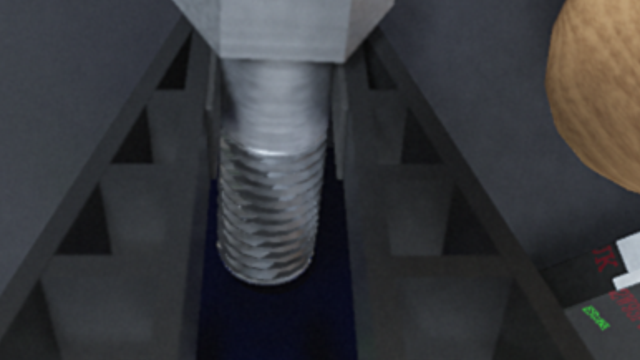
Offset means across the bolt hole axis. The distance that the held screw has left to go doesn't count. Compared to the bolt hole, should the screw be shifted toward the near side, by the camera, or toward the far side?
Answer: Toward the far side, 4 mm.
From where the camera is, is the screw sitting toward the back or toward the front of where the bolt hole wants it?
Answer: front
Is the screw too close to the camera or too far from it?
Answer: Too close
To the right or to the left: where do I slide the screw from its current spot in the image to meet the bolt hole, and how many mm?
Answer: To the right, 1 mm
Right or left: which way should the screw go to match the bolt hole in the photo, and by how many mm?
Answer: Right, 1 mm
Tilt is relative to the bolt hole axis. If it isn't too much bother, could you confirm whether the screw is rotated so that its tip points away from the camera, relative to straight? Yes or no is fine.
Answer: No
